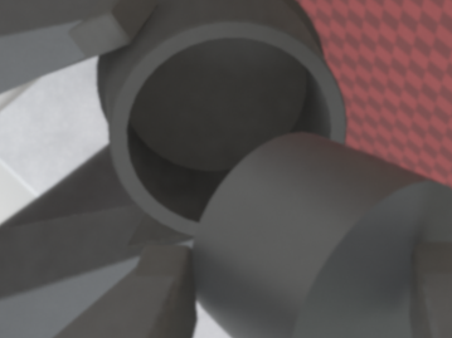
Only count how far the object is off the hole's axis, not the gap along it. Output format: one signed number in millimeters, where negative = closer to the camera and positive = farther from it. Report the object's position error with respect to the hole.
3
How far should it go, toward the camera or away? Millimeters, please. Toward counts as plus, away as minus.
+3 mm
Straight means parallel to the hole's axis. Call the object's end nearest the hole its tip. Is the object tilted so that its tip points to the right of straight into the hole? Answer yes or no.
no
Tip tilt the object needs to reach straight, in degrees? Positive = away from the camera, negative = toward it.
+15°
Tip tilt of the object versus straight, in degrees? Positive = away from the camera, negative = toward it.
-15°
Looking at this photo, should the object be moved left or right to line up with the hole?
It should be moved left.
